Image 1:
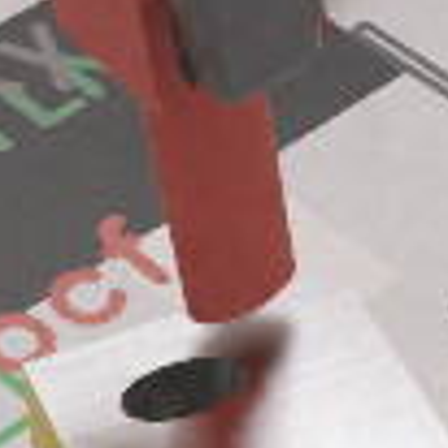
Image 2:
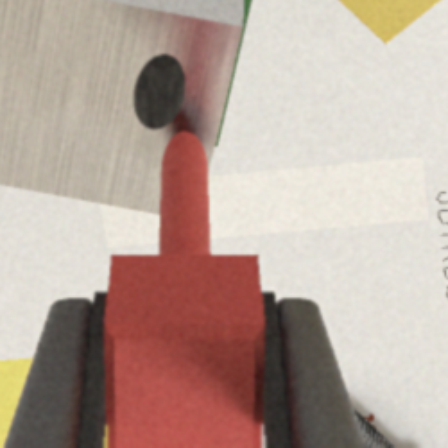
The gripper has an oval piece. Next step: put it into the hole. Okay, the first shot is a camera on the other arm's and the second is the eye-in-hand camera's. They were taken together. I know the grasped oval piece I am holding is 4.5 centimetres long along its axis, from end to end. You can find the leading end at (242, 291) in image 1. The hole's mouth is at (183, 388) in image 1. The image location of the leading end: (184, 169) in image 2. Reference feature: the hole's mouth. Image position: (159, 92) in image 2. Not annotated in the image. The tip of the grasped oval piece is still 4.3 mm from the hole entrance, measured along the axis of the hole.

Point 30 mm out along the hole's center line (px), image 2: (140, 240)
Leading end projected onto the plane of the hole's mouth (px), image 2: (186, 149)
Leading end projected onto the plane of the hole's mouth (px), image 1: (242, 323)

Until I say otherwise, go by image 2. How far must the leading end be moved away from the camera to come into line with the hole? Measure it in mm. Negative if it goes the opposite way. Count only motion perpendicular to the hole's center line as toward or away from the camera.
-8.5

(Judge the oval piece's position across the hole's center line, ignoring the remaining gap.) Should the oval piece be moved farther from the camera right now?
No

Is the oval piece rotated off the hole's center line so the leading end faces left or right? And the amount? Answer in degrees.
2° left

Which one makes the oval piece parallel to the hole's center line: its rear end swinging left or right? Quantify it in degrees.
2° left

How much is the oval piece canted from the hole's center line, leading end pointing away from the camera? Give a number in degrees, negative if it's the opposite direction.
6

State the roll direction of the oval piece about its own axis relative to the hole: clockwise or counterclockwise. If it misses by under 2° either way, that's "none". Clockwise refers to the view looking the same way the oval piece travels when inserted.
Counterclockwise

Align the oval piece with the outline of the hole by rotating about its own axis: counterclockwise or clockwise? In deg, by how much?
11° clockwise
